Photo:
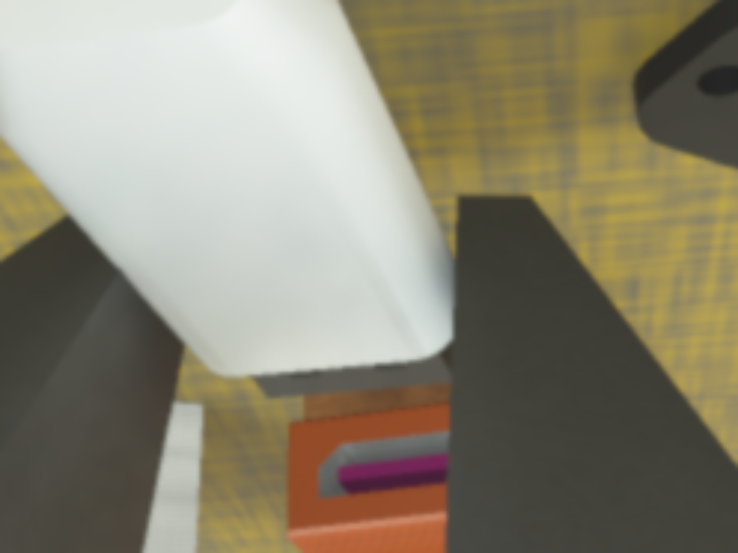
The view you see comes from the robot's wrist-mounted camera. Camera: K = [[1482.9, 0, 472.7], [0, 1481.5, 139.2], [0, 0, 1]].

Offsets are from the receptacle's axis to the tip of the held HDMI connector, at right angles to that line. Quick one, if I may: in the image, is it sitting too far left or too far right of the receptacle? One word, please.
right
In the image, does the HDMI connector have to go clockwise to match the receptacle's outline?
No.
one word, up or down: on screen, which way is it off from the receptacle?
down
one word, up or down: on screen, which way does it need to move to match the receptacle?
up
